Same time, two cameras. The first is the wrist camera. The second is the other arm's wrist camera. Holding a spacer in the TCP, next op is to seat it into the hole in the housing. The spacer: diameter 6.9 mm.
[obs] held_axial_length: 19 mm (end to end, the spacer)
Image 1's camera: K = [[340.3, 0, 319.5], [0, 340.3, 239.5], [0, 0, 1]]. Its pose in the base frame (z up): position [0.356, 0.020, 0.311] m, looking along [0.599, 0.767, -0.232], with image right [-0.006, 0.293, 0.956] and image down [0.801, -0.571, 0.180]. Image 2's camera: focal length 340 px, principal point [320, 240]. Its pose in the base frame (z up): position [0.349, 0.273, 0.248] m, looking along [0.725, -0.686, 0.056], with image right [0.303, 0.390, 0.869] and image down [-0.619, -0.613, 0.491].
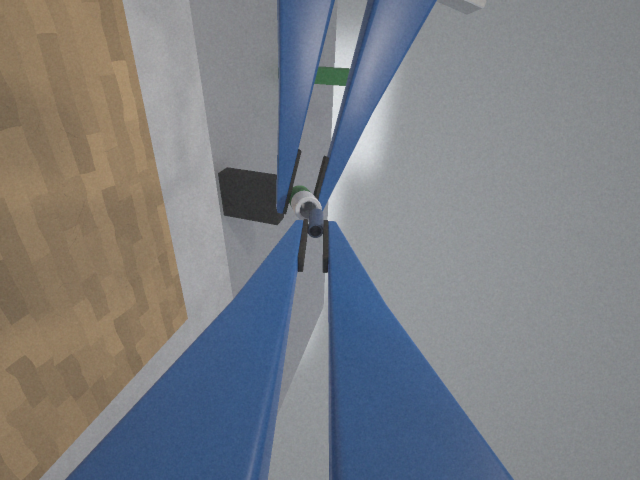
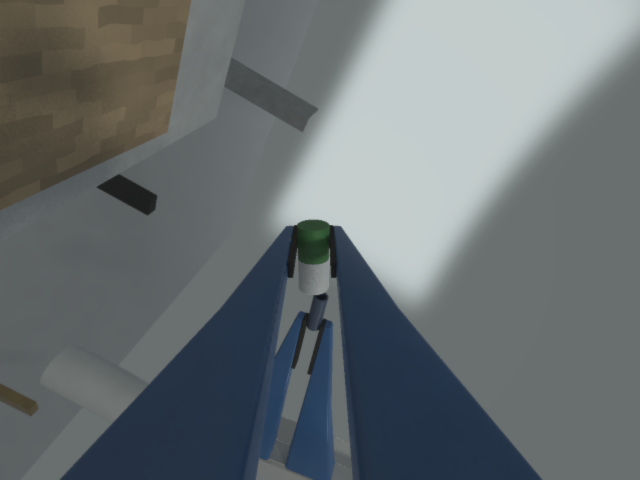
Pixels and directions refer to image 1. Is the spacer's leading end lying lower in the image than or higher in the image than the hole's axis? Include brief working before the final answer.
Leading end at [316, 214], hole at [308, 210]
Gap along the axis ≈ 4.8 mm
Pushed straight in, it lands at [314, 212]
Its miss has a component of 2.4 px toward the bottom of the picture
Scale that way ≈ 1.97 px/mm
Offset = 2.4 / 1.97 = 1.2 mm
So: Lower
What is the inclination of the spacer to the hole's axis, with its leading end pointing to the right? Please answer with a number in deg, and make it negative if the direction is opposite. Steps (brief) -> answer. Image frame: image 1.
Leading end at [316, 214]
10 mm back along its center line: [316, 222]
If it were straight, that would be at [320, 220]
The difference has a component of 4.9 px to the left
At about 2.16 px/mm, that's 4.9 / 2.16 = 2.3 mm
Its back end leans asin(2.3 / 10) = 13° that way, so its leading end points to the right
So: 13
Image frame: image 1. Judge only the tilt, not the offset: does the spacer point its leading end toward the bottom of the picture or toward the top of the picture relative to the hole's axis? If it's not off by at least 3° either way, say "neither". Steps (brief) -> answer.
Leading end at [316, 214]
10 mm back along its center line: [316, 222]
If it were straight, that would be at [320, 220]
The difference has a component of 2.0 px toward the bottom of the picture
At about 2.11 px/mm, that's 2.0 / 2.11 = 0.9 mm
Its back end leans asin(0.9 / 10) = 5° that way, so its leading end points toward the top of the picture
So: Up
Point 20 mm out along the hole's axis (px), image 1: [316, 222]
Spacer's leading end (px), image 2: [321, 296]
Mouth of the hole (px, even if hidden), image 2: [313, 287]
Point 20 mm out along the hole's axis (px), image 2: [314, 324]
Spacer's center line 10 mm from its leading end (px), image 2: [316, 312]
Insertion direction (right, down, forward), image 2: [0.00, -0.92, -0.40]
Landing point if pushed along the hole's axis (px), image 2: [321, 287]
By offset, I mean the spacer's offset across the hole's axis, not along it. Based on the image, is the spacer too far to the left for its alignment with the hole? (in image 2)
No
